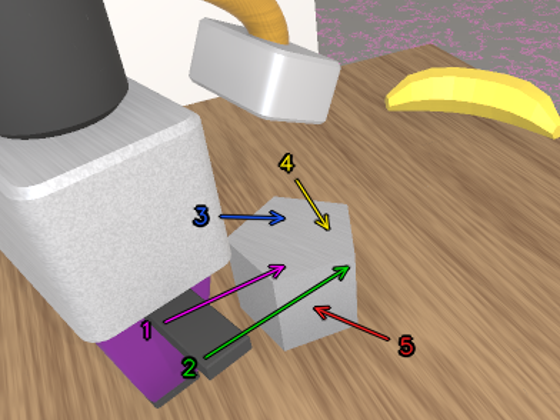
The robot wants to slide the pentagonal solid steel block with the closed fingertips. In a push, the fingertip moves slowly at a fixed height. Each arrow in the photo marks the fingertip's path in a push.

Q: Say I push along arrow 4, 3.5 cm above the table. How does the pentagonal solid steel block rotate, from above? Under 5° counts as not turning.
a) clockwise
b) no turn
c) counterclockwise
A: a
